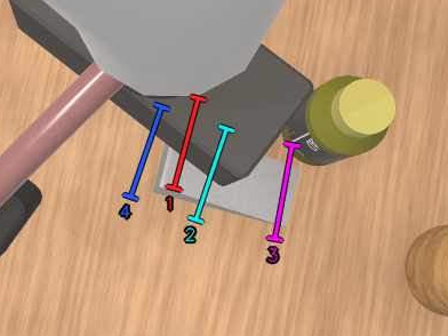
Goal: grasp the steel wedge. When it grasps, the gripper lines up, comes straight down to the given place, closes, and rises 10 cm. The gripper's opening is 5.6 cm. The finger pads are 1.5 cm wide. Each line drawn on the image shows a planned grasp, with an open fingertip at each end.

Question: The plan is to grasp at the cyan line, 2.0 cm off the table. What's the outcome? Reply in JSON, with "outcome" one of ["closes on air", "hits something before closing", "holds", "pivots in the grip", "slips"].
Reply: {"outcome": "holds"}
